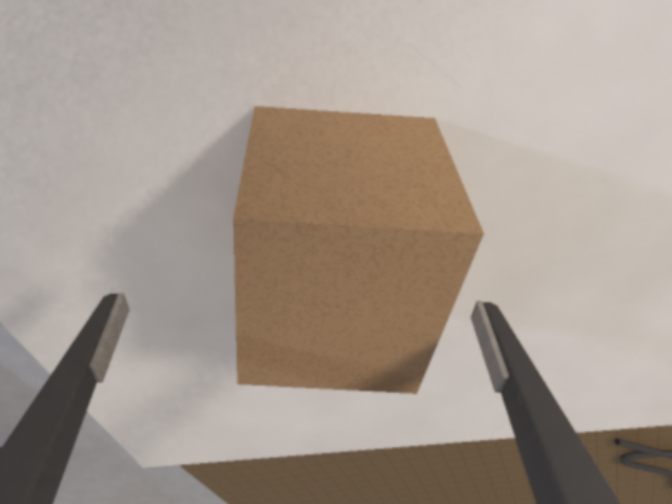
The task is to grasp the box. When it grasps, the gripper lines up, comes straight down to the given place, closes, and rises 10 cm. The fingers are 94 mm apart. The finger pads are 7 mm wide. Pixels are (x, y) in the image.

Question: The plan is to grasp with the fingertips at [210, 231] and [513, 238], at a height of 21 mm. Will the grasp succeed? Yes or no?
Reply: Yes
